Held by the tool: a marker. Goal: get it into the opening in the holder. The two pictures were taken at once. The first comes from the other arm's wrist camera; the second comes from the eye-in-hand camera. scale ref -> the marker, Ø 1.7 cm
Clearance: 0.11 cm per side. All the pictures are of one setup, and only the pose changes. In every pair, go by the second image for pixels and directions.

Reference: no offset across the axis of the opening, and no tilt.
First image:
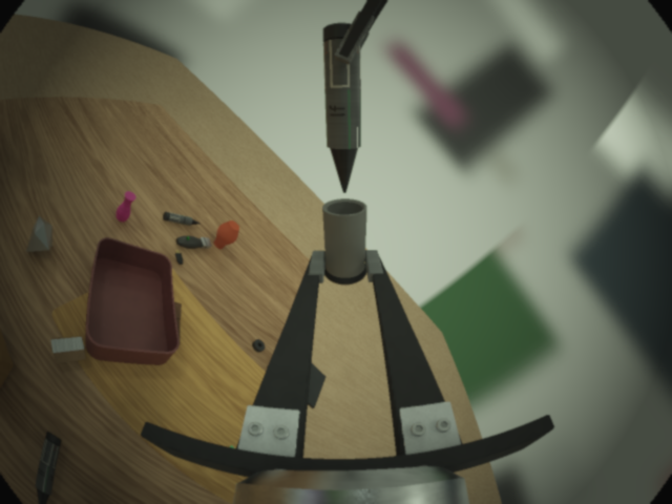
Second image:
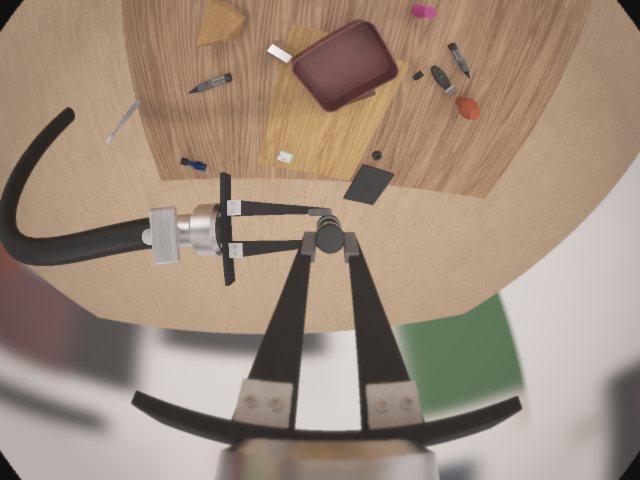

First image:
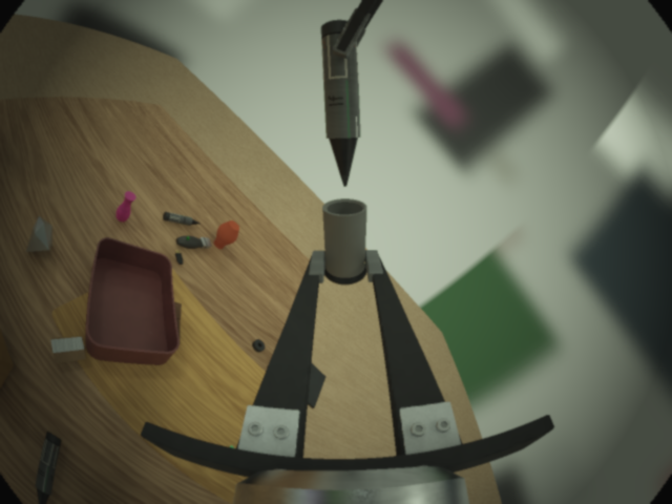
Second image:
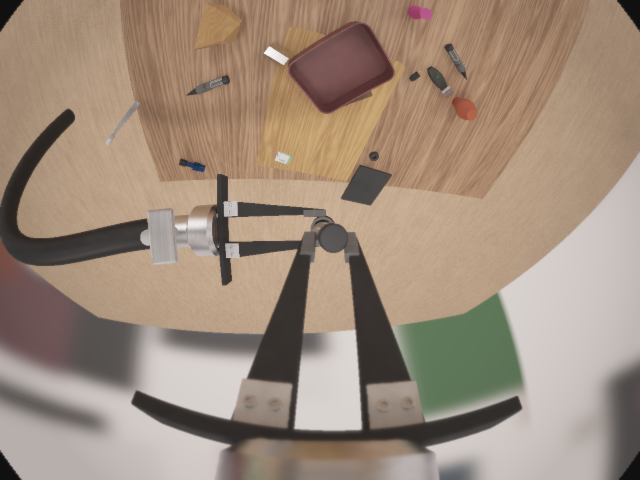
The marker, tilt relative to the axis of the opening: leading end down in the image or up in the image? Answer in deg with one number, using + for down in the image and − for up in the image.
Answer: 1
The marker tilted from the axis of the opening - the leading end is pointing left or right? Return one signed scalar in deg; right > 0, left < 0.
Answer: -7
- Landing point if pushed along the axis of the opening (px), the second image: (320, 229)

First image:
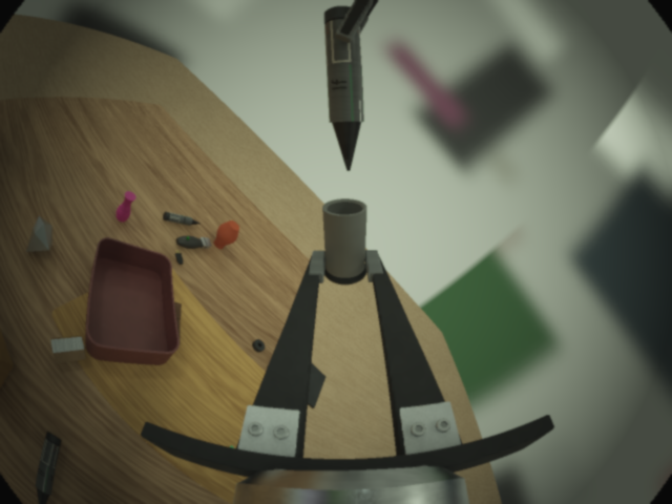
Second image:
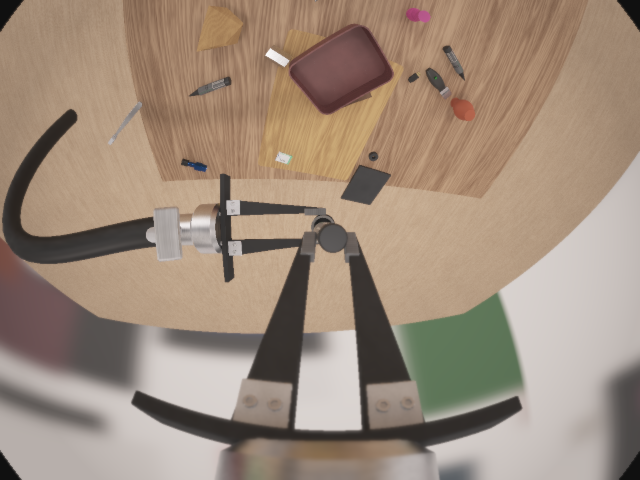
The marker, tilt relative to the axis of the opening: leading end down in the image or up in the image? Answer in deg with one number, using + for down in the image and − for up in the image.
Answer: 1
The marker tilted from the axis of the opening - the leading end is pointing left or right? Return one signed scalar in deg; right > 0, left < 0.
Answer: -6
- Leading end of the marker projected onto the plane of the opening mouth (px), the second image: (321, 229)
